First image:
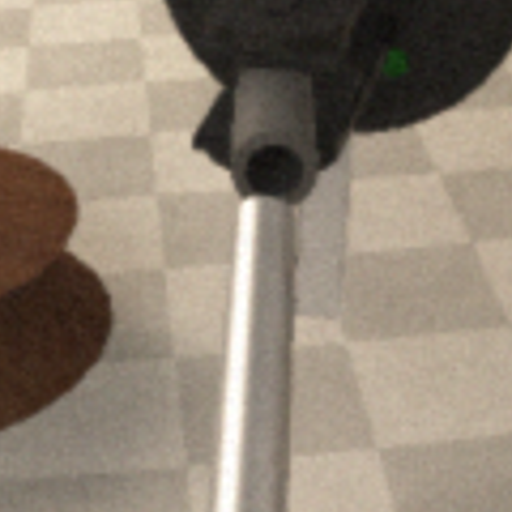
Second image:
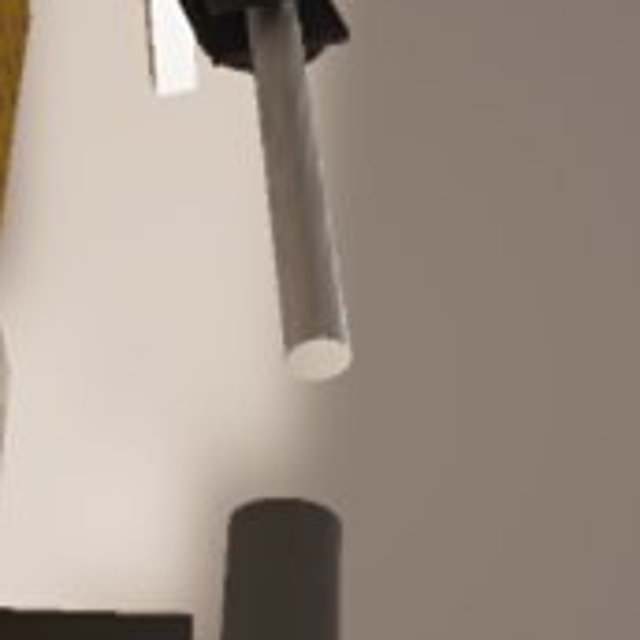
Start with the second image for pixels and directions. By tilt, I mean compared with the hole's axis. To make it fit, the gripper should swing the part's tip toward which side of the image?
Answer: Left

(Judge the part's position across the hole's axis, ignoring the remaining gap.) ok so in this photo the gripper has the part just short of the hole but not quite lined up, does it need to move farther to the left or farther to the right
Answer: farther to the left

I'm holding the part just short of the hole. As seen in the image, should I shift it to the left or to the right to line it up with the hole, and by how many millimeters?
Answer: To the left, 2.4 mm

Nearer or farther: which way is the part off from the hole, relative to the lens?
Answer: Farther

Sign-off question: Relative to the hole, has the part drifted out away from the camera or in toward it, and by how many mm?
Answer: Out away from the camera, 1.1 mm

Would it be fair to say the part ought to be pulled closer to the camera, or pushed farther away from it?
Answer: pulled
